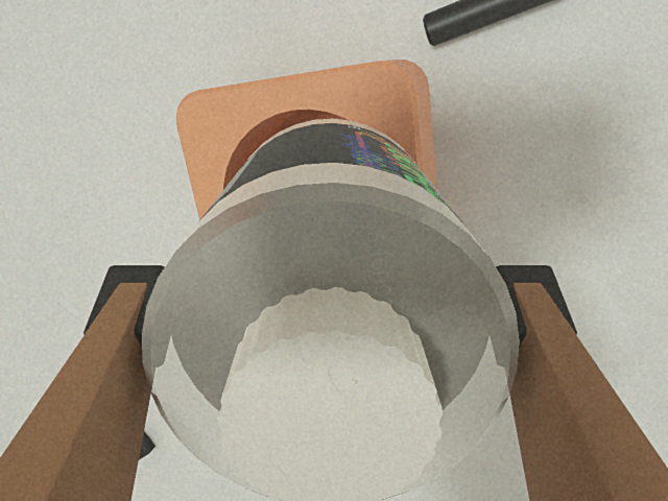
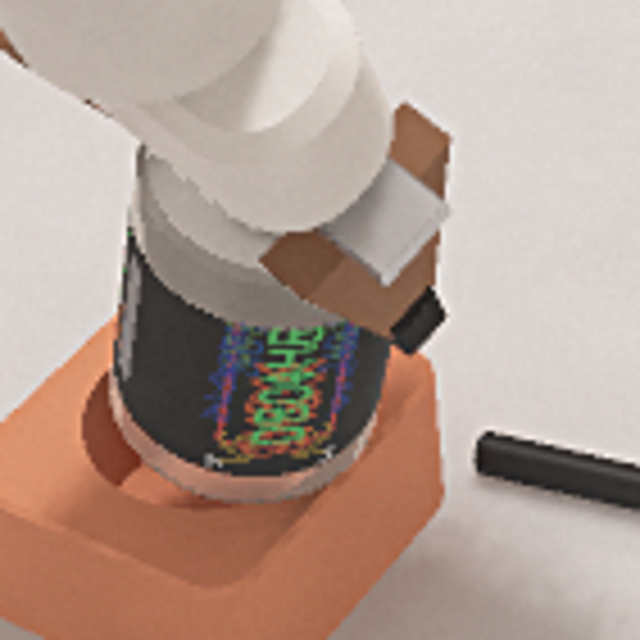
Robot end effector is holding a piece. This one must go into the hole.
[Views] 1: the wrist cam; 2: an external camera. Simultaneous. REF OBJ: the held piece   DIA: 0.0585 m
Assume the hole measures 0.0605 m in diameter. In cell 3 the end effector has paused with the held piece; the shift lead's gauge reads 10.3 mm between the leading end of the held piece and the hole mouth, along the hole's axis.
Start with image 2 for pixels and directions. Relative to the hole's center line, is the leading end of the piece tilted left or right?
left
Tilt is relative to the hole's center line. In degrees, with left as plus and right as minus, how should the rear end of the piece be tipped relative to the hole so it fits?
+10°
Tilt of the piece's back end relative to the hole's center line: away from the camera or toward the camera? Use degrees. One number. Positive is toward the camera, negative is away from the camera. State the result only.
12
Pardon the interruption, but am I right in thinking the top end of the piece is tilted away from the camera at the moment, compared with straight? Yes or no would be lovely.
No
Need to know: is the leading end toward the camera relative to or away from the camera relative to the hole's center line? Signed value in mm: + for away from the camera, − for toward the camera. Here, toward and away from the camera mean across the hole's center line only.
-7.5
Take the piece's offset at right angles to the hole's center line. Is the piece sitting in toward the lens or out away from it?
in
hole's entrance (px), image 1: (309, 207)
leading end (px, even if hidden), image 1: (330, 219)
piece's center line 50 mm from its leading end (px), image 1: (330, 295)
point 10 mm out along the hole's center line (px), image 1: (299, 216)
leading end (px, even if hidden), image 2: (243, 396)
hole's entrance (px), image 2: (217, 412)
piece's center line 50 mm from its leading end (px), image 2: (268, 251)
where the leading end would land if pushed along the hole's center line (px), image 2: (248, 431)
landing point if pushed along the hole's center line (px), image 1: (339, 209)
